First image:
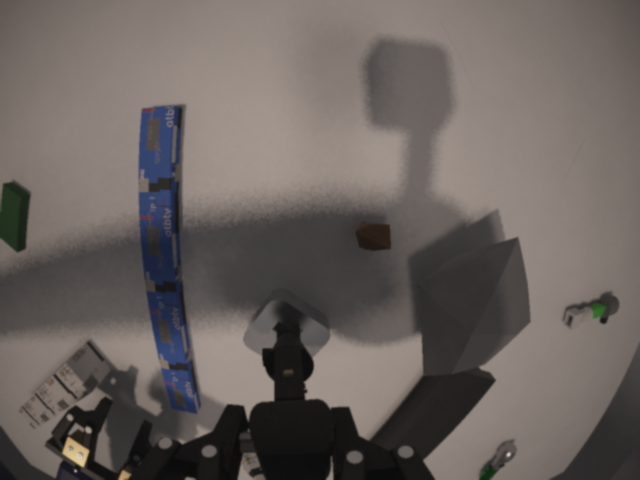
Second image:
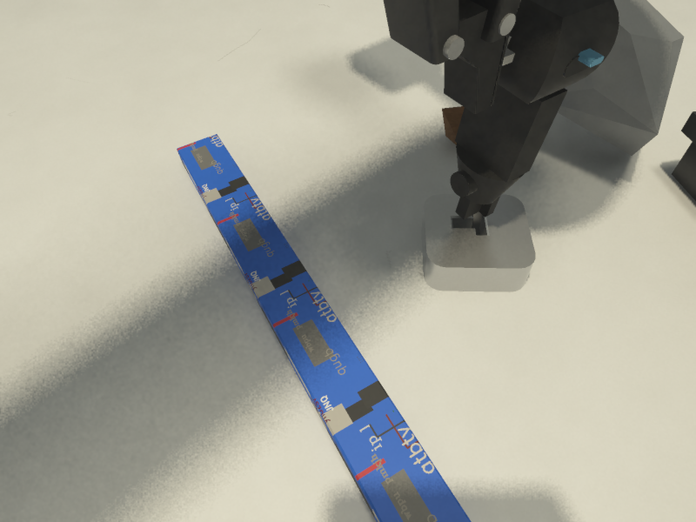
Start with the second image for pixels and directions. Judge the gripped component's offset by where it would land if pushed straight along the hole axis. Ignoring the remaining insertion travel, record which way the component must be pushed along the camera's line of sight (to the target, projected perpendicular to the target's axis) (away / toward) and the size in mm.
Toward, 2.6 mm

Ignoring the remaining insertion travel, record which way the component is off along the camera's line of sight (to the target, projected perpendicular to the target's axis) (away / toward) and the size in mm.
Away, 2.6 mm

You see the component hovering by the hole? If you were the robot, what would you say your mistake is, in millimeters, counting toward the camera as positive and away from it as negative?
-2.6 mm

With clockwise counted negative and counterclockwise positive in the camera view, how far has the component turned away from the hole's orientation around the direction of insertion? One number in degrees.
+38°

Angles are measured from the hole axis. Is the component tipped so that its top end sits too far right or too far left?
right
